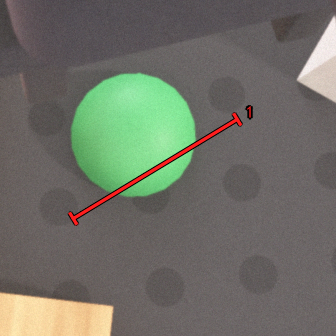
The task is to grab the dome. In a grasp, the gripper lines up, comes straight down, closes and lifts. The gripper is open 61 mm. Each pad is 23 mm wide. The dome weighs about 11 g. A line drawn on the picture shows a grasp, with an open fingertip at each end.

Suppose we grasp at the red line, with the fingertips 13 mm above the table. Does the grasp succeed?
No
